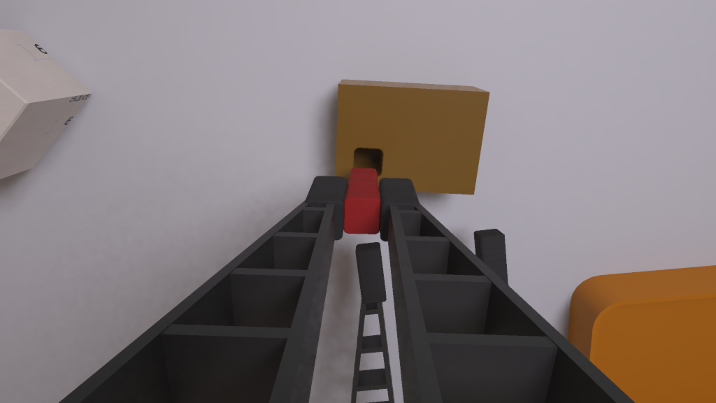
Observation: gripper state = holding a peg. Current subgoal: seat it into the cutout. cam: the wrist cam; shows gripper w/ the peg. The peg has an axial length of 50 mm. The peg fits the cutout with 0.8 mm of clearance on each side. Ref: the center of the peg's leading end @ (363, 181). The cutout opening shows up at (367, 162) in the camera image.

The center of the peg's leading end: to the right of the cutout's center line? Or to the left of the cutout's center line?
left
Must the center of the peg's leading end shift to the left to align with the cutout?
no
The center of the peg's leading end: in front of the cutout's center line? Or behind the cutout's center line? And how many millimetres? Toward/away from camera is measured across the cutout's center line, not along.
behind, 5 mm
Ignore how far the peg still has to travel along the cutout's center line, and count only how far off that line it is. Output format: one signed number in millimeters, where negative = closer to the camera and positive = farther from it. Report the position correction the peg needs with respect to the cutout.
-5
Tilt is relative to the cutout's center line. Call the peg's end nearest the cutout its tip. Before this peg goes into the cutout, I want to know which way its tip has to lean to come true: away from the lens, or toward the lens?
Toward the lens
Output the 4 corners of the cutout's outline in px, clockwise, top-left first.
(354, 147), (383, 149), (381, 177), (352, 175)
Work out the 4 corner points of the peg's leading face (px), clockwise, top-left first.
(350, 167), (376, 168), (375, 194), (349, 193)
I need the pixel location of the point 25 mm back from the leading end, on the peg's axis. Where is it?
(362, 195)
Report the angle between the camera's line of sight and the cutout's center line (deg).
15 degrees
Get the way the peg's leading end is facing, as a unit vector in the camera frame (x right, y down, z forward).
[0.02, -0.26, 0.97]
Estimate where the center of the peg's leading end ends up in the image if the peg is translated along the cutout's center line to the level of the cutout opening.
(363, 173)
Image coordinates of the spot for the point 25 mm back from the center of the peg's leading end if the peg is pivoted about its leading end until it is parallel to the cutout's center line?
(362, 202)
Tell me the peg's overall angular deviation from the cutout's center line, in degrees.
5 degrees
